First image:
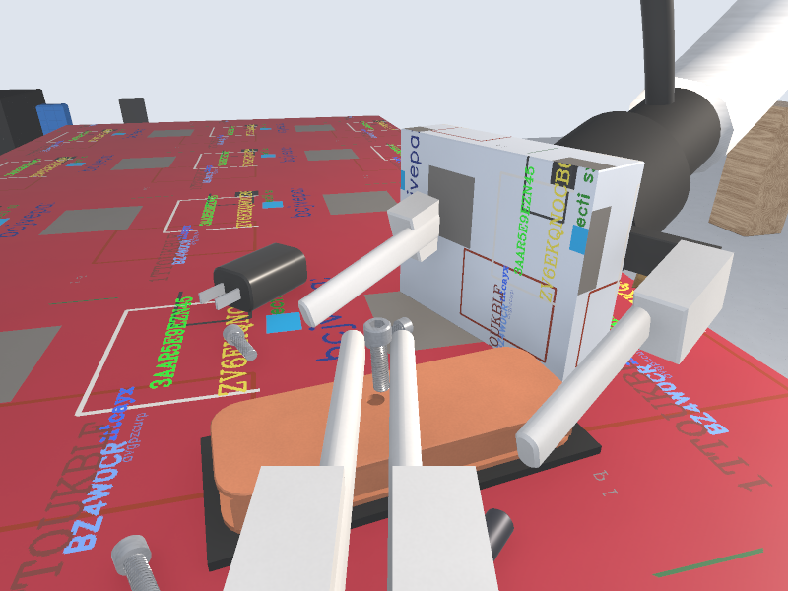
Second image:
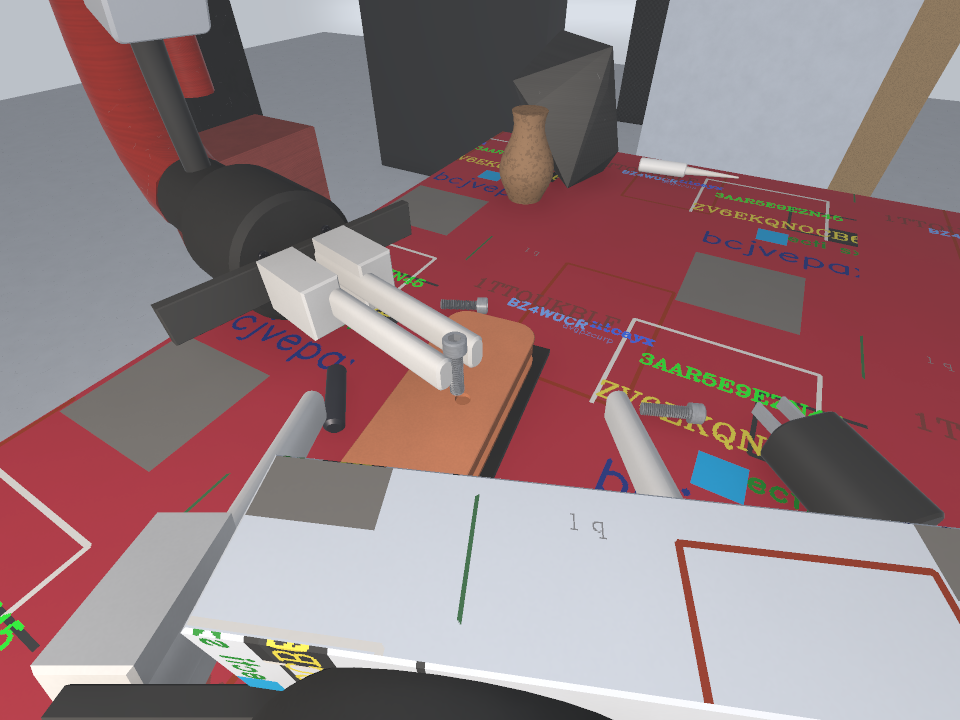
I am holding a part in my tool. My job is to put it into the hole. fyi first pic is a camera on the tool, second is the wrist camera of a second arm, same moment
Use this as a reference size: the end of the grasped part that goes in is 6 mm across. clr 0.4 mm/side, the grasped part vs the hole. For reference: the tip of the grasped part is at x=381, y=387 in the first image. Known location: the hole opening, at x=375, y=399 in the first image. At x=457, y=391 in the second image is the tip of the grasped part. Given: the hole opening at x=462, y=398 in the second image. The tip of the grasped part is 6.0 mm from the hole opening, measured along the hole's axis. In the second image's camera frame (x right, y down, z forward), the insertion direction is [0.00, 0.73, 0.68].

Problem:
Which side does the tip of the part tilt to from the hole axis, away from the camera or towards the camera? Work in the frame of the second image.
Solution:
Towards
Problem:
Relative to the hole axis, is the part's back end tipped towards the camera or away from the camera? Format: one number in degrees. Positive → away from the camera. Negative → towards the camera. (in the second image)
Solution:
+4
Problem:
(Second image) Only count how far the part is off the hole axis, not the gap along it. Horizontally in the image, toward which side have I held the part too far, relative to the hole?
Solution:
The left.
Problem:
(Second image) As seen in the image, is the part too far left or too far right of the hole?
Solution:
Too far left
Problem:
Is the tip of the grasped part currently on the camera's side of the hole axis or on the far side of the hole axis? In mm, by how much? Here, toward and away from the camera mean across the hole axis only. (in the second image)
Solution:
Camera's side, 1 mm
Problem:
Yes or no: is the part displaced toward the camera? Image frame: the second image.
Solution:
Yes
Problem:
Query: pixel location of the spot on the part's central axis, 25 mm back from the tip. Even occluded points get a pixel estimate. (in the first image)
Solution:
x=377, y=328
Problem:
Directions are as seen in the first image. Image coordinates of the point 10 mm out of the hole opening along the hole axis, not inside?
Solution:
x=375, y=376
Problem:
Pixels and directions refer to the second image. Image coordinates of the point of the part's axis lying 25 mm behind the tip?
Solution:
x=454, y=341
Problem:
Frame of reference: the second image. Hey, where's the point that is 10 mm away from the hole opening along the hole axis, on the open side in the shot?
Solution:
x=462, y=382
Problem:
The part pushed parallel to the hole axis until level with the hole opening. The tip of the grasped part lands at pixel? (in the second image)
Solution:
x=457, y=401
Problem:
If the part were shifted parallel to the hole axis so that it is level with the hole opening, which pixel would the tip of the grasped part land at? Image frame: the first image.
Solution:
x=381, y=400
